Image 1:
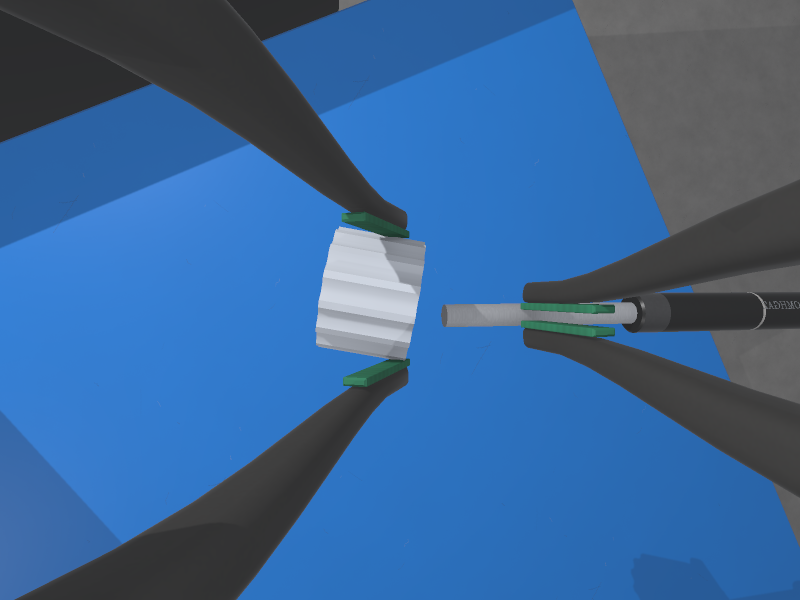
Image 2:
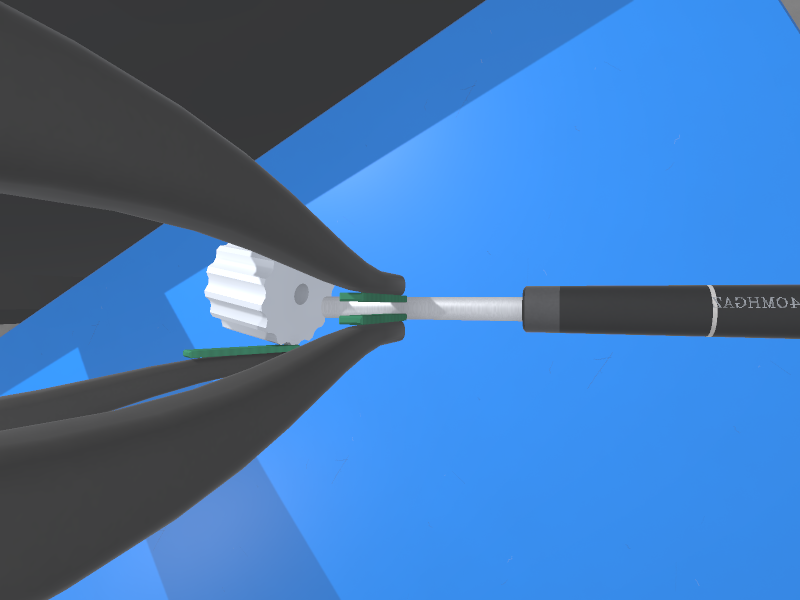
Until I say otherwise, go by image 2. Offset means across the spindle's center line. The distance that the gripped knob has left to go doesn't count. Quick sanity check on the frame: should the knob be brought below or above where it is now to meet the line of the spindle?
Below
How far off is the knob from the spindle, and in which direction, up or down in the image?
4 mm up
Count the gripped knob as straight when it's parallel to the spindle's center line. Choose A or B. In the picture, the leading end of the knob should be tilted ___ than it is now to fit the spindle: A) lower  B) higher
B
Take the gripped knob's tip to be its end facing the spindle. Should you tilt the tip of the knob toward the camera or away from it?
away
